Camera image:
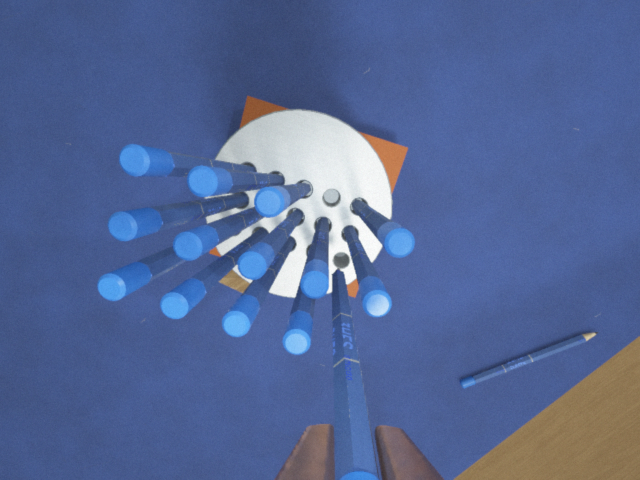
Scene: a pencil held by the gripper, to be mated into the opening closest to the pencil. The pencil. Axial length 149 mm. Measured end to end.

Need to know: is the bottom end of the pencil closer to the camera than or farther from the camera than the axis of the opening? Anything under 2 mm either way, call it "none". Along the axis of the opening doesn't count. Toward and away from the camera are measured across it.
none
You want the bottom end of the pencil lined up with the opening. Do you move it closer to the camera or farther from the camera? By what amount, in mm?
farther, 1 mm
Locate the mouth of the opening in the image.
[341, 260]
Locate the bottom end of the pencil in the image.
[337, 268]
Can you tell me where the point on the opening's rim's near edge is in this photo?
[340, 252]
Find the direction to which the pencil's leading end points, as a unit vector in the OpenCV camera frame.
[0.02, -0.20, 0.98]
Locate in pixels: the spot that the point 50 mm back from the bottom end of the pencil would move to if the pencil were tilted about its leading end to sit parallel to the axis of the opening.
[340, 300]
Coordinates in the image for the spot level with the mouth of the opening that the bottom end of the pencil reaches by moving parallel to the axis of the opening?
[336, 259]
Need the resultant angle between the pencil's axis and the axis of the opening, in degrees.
0°
